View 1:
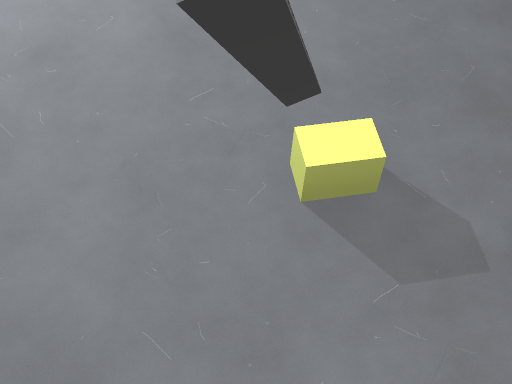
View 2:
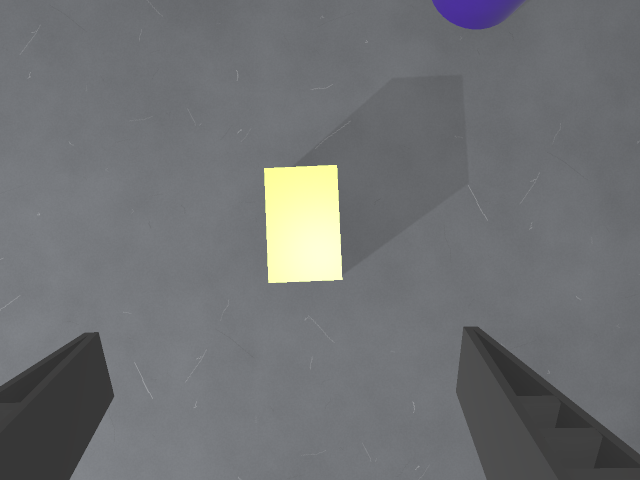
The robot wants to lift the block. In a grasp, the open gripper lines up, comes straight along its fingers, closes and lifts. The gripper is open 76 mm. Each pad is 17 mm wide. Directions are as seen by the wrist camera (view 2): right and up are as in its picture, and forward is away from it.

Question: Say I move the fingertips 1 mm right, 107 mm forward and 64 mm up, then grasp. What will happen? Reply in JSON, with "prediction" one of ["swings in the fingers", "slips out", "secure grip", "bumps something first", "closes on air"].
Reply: {"prediction": "secure grip"}

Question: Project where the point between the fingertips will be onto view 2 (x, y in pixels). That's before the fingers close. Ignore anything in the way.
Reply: [304, 157]
